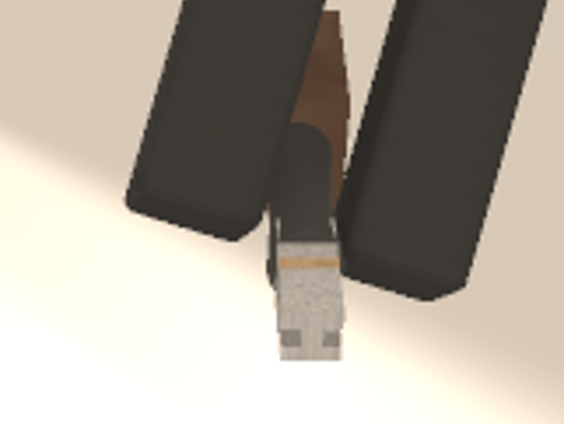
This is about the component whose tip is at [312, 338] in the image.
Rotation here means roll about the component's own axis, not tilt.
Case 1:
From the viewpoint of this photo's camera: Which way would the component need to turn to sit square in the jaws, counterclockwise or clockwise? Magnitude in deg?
Clockwise, 15°

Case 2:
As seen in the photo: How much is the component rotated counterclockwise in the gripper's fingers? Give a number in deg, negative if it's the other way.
15

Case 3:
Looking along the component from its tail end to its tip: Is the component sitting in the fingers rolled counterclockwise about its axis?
No

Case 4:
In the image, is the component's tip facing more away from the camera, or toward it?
Toward
